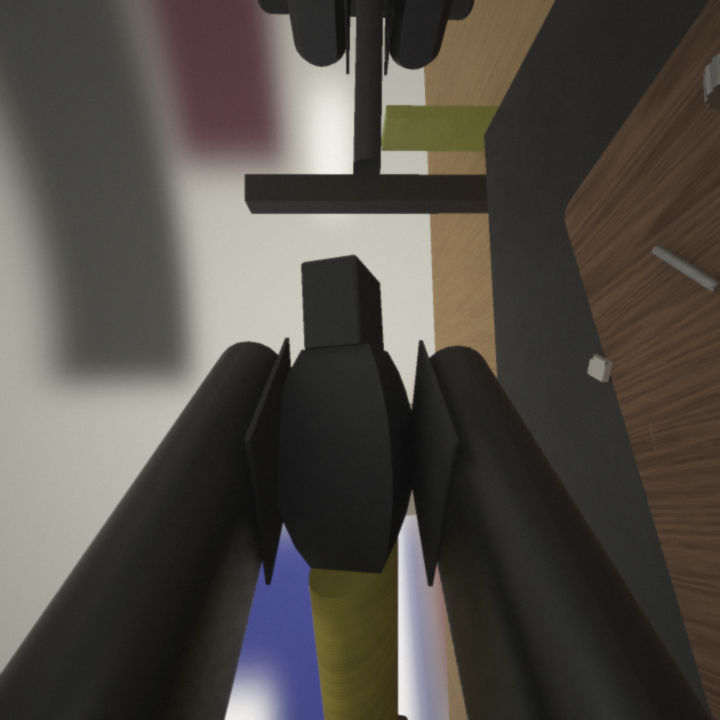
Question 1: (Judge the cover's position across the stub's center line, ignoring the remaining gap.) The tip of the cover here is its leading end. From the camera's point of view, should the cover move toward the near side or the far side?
Toward the far side.

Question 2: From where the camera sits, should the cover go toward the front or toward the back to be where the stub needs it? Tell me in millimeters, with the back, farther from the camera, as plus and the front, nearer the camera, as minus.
+1.9 mm

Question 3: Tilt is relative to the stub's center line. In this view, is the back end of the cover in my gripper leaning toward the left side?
No

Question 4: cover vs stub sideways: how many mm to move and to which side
3.3 mm, right

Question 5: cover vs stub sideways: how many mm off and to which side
3.3 mm, left

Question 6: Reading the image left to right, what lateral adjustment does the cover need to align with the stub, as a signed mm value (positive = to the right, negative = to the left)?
+3.3 mm
